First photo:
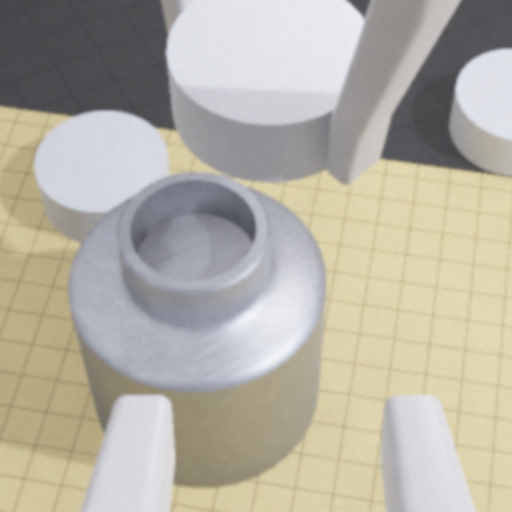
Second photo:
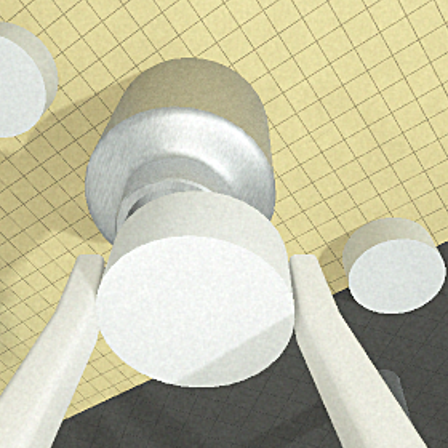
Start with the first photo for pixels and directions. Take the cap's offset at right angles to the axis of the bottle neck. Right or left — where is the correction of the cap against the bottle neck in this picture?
Left
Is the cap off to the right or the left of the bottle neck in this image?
The right
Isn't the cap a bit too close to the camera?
No
